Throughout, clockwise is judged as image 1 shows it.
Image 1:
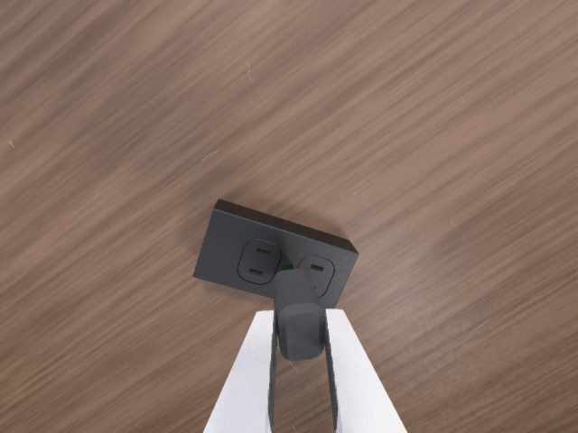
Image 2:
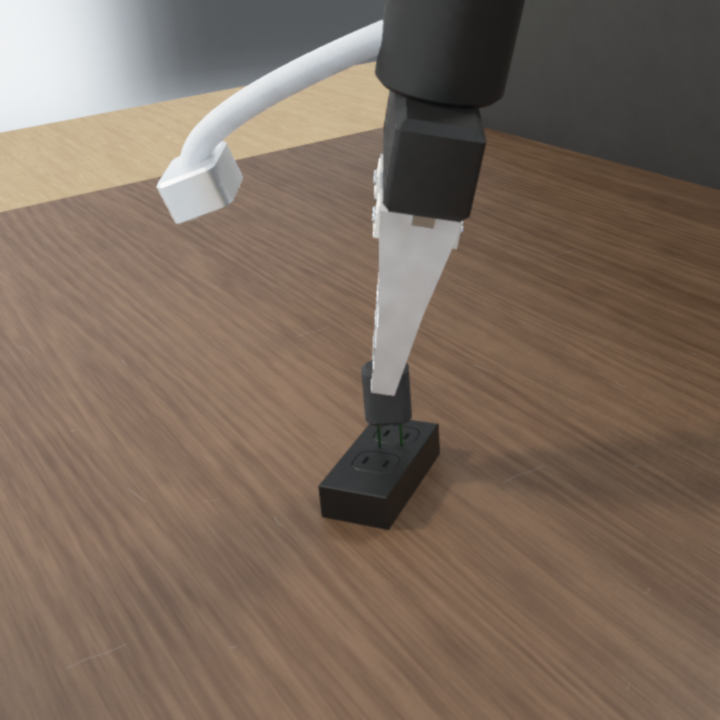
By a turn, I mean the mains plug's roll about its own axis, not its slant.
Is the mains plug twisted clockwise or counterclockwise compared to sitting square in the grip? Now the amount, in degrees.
Counterclockwise, 1 degree
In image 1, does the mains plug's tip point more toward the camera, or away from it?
Away
